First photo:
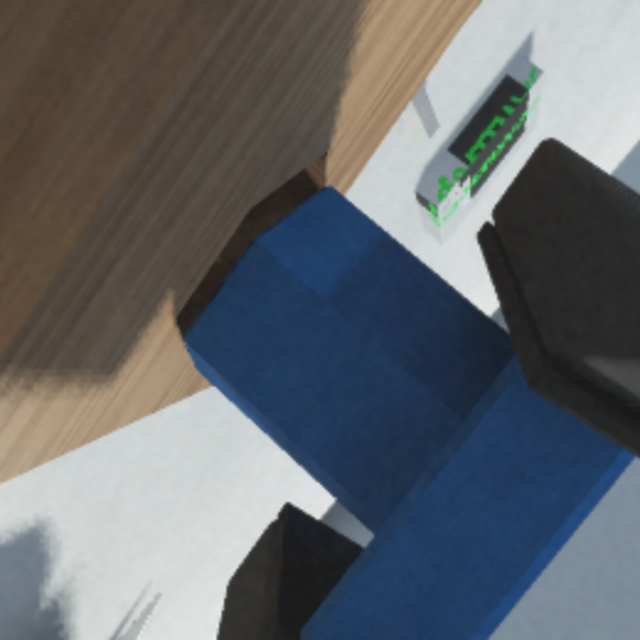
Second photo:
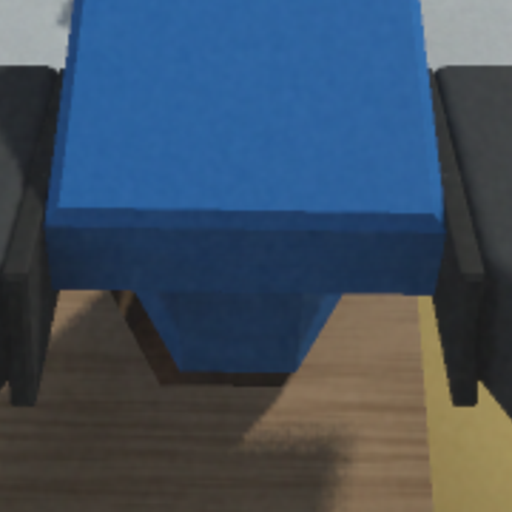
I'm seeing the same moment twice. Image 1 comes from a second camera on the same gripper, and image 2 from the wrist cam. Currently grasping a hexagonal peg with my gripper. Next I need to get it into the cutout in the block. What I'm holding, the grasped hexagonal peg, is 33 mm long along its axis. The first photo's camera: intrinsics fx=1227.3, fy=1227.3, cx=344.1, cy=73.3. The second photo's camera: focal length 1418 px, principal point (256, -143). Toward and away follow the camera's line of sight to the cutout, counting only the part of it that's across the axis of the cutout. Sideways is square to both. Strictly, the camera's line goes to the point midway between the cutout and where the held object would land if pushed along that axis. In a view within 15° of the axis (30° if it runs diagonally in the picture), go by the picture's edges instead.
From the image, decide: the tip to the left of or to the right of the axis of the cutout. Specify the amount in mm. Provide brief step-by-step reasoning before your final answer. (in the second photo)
Tip at (239, 285), cutout at (224, 292)
Gap along the axis ≈ 1.4 mm
Pushed straight in, it lands at (239, 293)
Its miss has a component of 14.3 px right
Scale that way ≈ 10.33 px/mm
Offset = 14.3 / 10.33 = 1.4 mm
Answer: 1.4 mm right

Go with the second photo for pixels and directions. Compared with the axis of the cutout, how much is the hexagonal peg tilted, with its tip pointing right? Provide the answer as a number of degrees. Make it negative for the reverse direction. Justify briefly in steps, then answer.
Tip at (239, 285)
30 mm back along its center line: (246, 87)
If it were straight, that would be at (236, 81)
The difference has a component of 10.2 px right
At about 12.17 px/mm, that's 10.2 / 12.17 = 0.8 mm
Its tail end leans asin(0.8 / 30) = 2° that way, so its tip points left
Answer: -2

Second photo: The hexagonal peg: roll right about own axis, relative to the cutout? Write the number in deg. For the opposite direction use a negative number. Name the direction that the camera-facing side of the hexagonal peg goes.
1

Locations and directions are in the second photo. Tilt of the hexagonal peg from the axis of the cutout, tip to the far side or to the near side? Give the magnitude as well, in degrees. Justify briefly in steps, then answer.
If it were straight, the hexagonal peg would be seen about 32° from end-on
It's seen about 31° from end-on
Its tail end leans 32 - 31 = 1° to the near side, so its tip points to the far side
Answer: 1° to the far side
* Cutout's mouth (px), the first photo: (256, 253)
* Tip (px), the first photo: (259, 276)
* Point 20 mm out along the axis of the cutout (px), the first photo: (434, 398)
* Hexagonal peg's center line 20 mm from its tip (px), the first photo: (432, 428)
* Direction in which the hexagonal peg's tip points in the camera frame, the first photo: [-0.75, -0.59, 0.29]
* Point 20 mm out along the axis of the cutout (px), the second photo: (221, 164)
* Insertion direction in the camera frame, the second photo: [0.00, 0.76, 0.65]
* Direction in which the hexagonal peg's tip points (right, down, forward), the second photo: [-0.03, 0.74, 0.67]
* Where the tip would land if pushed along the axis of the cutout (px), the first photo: (247, 266)
